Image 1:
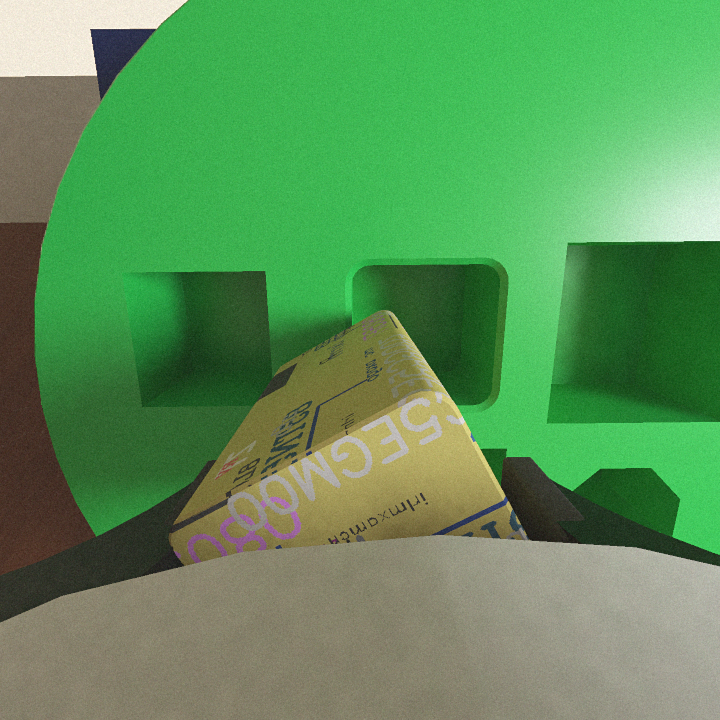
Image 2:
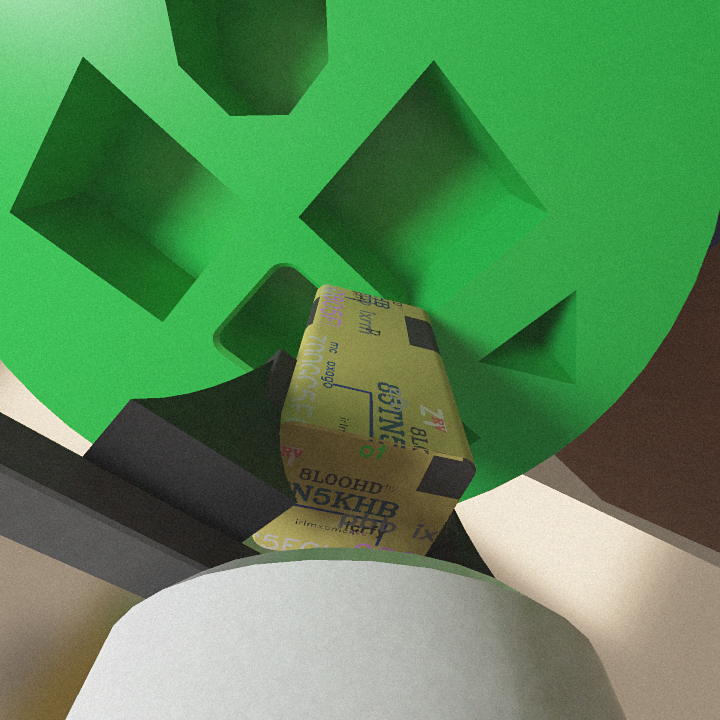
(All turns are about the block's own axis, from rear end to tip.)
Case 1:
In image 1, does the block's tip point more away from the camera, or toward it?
away
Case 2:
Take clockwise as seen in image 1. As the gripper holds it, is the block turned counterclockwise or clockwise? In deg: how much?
counterclockwise, 29°
